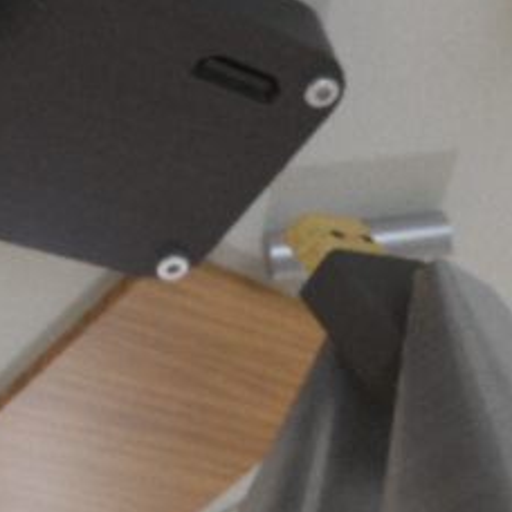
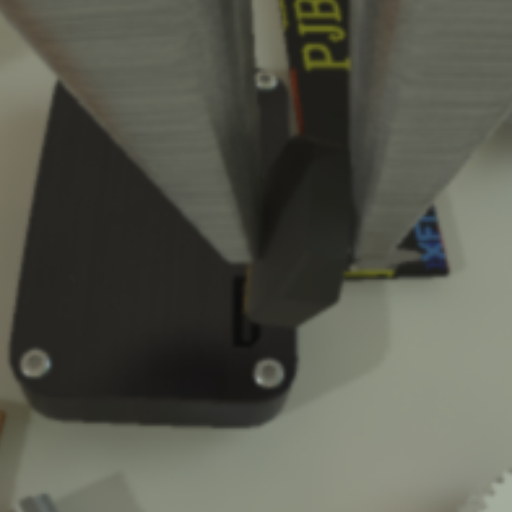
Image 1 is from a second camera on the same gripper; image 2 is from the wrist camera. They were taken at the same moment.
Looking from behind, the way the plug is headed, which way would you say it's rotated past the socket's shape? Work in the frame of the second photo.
Clockwise.
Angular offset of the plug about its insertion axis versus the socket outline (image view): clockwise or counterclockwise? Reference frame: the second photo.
clockwise
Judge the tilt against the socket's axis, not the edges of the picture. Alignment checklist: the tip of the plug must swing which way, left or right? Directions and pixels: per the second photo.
right
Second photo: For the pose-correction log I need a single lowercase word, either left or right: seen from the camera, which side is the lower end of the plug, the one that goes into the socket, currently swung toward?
left
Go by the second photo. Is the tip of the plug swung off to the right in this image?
No.
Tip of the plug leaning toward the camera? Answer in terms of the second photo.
No
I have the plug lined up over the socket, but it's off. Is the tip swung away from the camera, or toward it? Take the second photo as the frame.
Away from the camera.
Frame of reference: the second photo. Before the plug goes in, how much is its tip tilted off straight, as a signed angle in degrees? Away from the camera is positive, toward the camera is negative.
+13°
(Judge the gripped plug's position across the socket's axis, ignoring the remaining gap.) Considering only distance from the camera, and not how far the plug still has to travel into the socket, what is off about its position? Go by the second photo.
It is too close to the camera
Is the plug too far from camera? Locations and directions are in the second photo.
No
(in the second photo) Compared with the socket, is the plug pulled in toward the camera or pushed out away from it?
Pulled in
